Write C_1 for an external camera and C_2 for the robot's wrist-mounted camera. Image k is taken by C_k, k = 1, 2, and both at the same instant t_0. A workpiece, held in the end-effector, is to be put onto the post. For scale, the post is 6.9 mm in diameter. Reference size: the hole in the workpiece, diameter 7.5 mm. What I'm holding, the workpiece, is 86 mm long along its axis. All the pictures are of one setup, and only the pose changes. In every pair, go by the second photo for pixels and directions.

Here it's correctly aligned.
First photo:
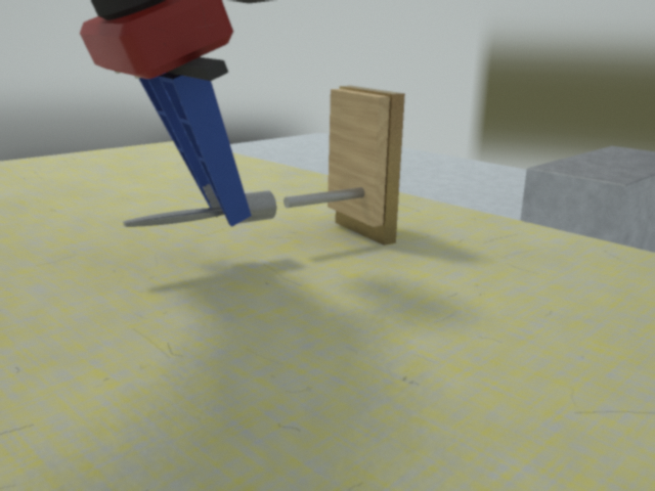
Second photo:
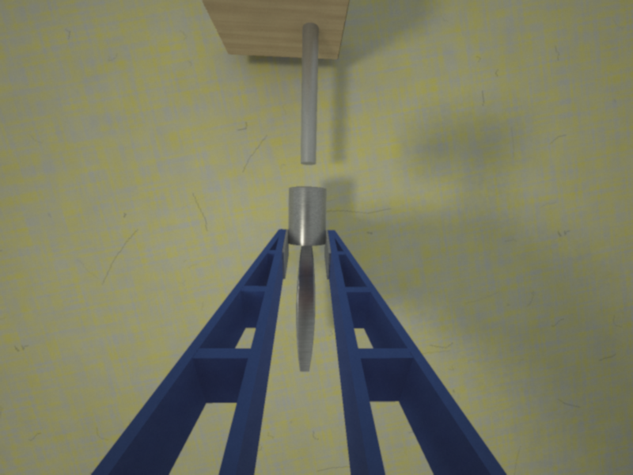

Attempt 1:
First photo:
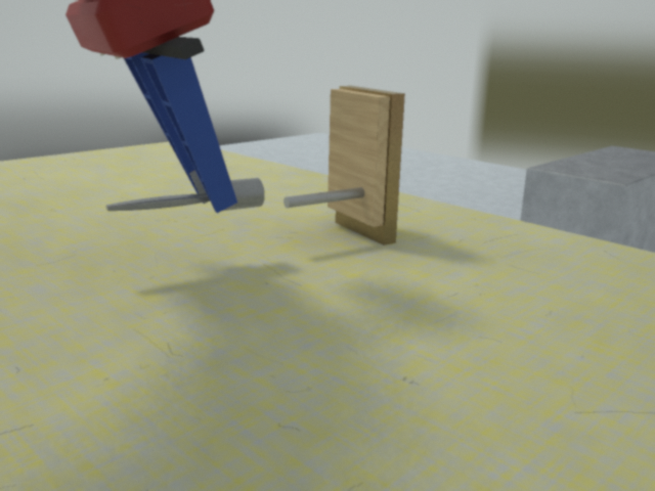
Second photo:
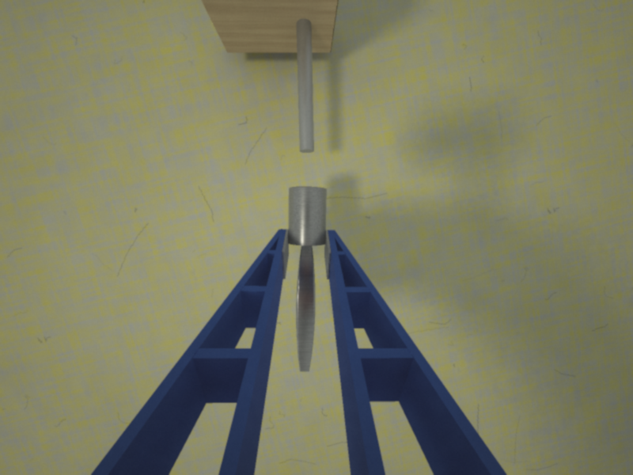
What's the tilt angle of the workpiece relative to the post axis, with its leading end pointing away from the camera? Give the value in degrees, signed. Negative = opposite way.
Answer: +0.3
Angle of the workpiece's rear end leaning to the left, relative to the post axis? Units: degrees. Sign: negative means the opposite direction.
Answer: +2.4
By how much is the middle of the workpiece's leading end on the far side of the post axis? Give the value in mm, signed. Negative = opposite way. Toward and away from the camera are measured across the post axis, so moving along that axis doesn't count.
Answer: -8.4
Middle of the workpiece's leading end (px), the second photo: (307, 188)

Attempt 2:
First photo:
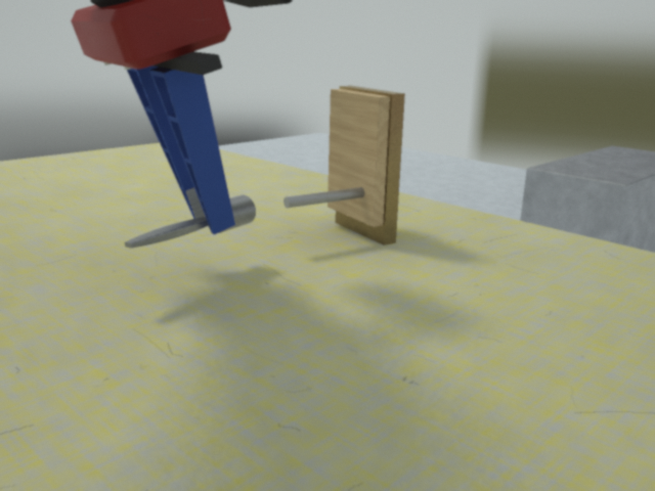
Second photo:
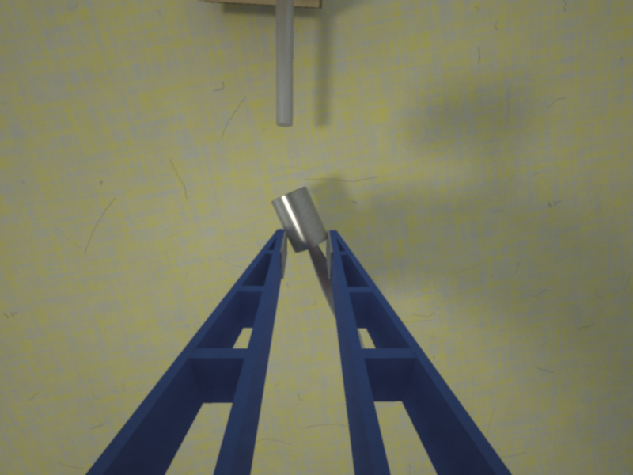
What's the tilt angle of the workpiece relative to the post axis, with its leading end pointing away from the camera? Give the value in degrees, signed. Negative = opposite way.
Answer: +3.4
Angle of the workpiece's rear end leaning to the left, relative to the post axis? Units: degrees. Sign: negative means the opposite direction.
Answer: -25.1
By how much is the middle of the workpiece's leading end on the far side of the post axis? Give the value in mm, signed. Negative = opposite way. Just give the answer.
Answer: +0.1
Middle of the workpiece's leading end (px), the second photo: (288, 193)
